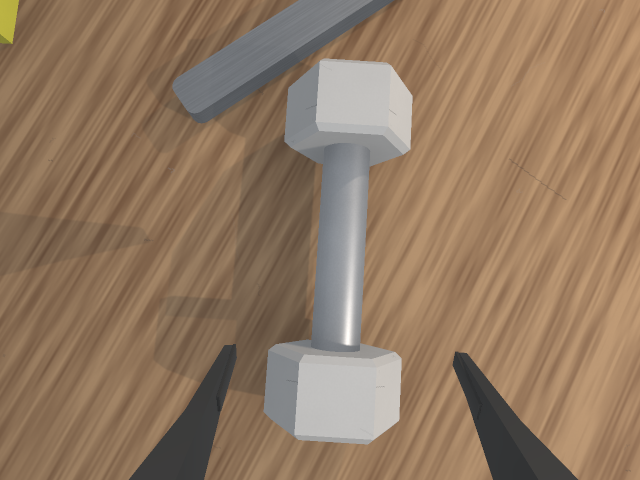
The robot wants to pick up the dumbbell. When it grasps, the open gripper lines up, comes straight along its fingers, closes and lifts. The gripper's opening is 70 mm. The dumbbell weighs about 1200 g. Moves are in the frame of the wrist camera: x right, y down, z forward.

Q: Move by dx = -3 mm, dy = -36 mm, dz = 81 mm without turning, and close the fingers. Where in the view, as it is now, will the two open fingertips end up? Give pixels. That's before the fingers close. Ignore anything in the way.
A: [262, 238] and [397, 243]

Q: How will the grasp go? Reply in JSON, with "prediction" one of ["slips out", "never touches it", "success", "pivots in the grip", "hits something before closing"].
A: {"prediction": "success"}
